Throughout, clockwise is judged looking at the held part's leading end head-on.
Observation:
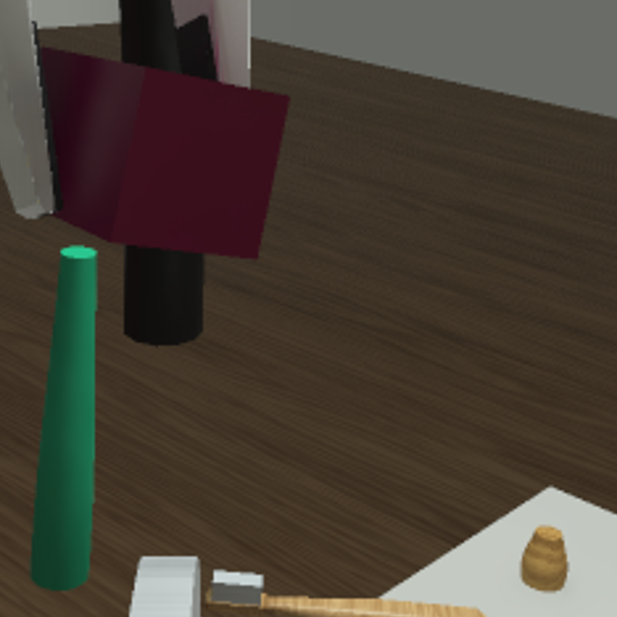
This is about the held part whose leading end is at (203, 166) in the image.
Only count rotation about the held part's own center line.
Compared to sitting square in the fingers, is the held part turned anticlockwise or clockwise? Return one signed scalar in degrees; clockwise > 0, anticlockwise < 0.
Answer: 13
